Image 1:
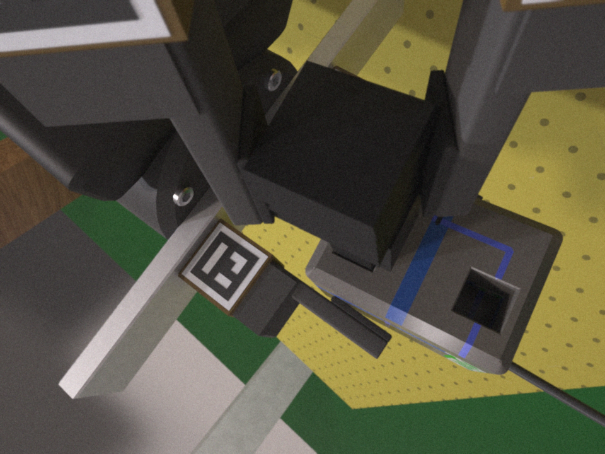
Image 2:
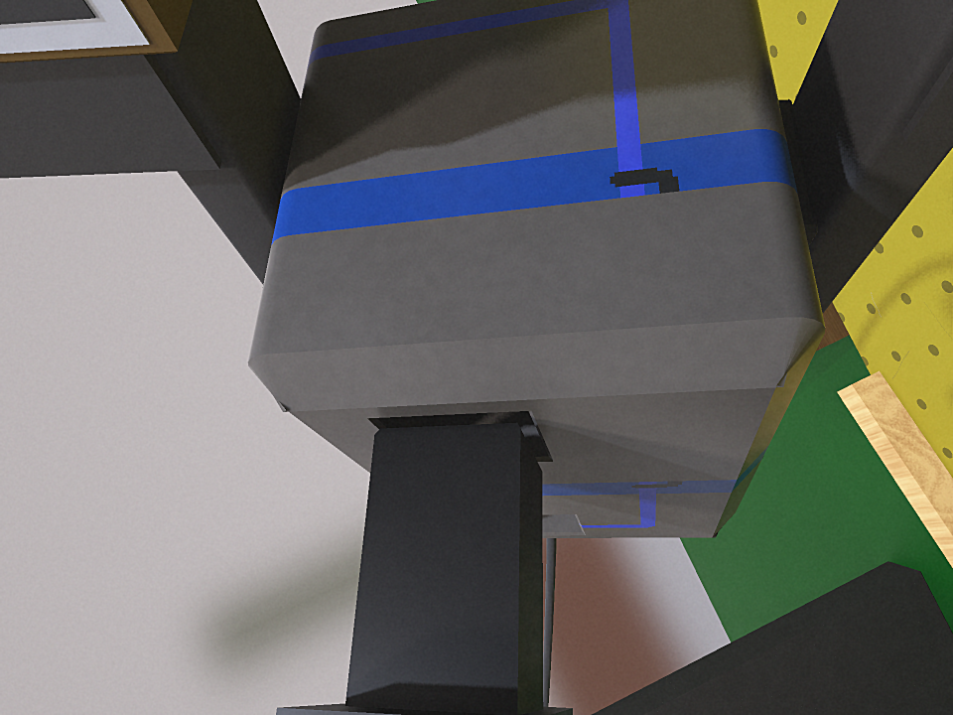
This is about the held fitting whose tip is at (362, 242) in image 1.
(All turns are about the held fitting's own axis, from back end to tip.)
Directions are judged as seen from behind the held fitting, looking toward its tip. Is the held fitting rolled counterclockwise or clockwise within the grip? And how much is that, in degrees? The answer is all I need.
clockwise, 29°
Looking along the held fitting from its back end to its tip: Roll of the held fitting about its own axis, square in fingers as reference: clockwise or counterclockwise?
clockwise
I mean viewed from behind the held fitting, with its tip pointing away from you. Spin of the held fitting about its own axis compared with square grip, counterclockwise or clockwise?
clockwise
